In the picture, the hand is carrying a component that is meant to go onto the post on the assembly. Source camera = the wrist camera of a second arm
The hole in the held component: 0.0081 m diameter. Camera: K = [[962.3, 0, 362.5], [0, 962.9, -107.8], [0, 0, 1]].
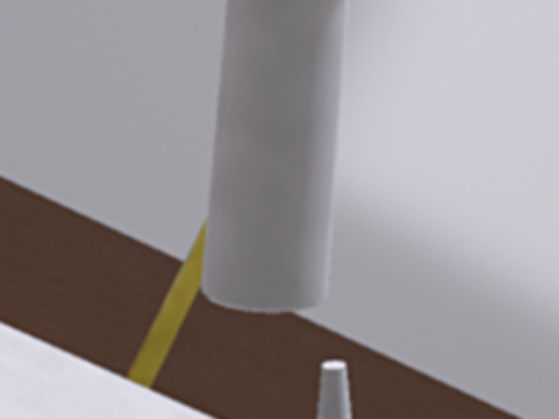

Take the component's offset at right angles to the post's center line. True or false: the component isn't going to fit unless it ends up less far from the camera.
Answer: False
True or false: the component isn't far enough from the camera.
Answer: True
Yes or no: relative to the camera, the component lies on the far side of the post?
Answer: No
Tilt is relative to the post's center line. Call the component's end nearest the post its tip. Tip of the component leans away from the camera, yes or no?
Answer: Yes
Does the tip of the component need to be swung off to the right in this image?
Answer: Yes.
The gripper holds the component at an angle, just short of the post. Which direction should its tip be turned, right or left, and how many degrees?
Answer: Right, 4.7 degrees
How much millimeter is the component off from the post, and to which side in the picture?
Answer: 6.0 mm to the left
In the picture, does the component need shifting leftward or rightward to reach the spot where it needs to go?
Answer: It needs shifting rightward.
